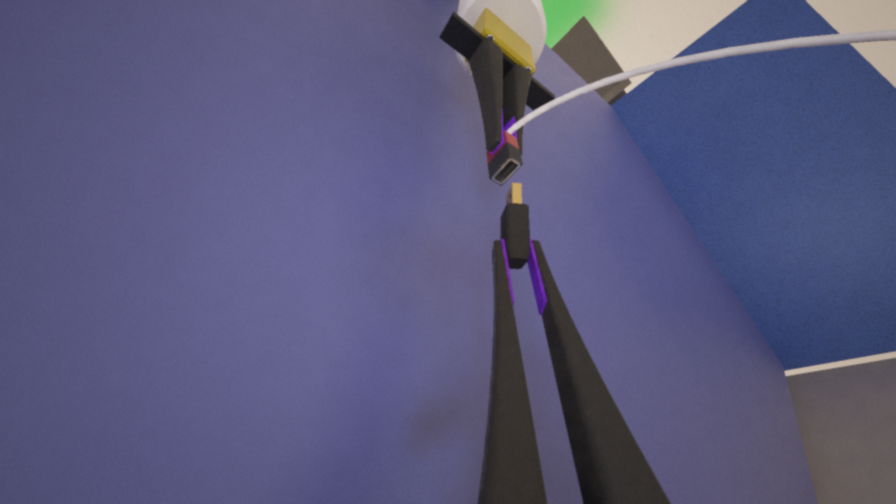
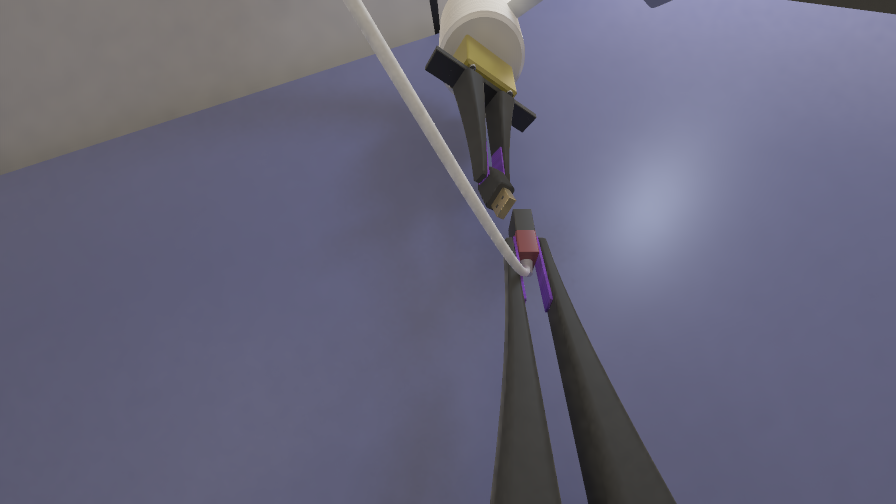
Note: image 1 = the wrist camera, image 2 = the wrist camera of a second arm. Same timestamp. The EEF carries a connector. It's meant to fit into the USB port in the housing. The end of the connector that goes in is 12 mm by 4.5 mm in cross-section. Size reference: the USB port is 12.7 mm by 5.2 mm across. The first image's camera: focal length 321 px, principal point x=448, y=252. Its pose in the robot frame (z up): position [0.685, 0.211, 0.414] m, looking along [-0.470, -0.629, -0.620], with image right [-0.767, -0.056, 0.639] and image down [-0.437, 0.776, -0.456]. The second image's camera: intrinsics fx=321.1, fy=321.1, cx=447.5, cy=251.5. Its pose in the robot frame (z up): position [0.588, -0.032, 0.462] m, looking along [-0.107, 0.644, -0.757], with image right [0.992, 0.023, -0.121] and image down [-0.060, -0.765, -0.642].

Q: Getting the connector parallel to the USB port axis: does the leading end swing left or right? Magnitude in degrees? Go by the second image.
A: Left, 12 degrees
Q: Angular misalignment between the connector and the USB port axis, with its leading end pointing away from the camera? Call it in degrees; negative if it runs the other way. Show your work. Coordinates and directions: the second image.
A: Leading end at x=506, y=208
30 mm back along its center line: x=492, y=184
If it were straight, that would be at x=501, y=169
The difference has a component of 10.7 px farther from the camera
At about 1.37 px/mm, that's 10.7 / 1.37 = 7.8 mm
Its back end leans asin(7.8 / 30) = 15° that way, so its leading end points closer to the camera
Final answer: -15
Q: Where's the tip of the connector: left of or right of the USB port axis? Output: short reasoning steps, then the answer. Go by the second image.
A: Leading end at x=506, y=208, USB port at x=519, y=220
Gap along the axis ≈ 8.9 mm
Pushed straight in, it lands at x=508, y=222
Its miss has a component of 11.2 px left
Scale that way ≈ 2.14 px/mm
Offset = 11.2 / 2.14 = 5.2 mm
Final answer: Left
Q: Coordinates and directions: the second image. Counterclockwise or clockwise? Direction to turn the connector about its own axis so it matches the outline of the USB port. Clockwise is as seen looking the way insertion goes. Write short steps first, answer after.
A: Across its leading end, its midline runs from x=500, y=218 to x=513, y=198
Matched to the USB port, that would run from x=505, y=219 to x=507, y=197
So it's rolled about 29° counterclockwise
Final answer: Clockwise
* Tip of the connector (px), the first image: x=513, y=189
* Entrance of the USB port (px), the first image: x=505, y=171
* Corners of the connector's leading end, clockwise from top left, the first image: x=511, y=182, x=521, y=183, x=514, y=196, x=505, y=196
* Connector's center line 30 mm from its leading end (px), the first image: x=514, y=246
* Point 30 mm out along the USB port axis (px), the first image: x=513, y=212
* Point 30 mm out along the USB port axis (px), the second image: x=512, y=177
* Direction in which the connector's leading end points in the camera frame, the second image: [0.13, 0.58, -0.80]
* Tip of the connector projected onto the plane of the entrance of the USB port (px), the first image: x=511, y=178
